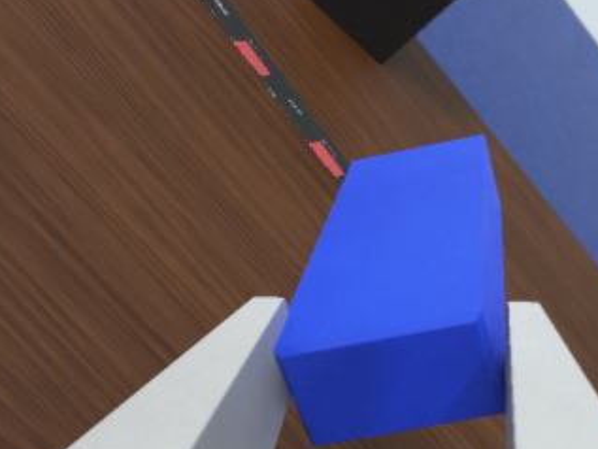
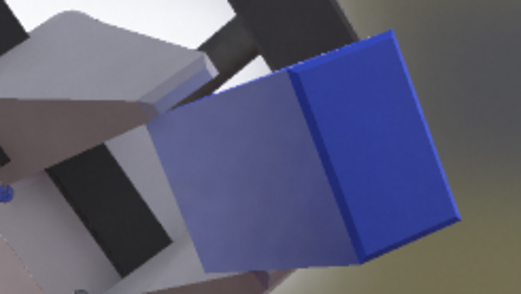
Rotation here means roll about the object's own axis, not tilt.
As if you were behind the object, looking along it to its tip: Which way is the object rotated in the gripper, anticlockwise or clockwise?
anticlockwise
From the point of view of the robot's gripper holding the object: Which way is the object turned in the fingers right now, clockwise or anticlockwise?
anticlockwise
